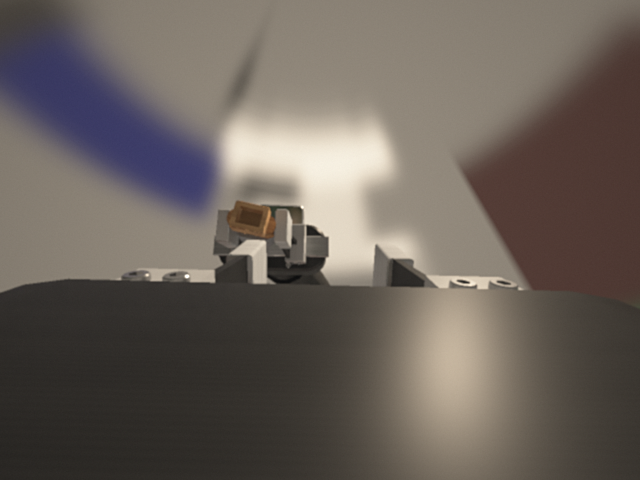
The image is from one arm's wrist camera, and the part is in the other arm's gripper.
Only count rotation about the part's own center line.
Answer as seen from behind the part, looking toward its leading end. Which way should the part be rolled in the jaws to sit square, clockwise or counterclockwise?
Clockwise
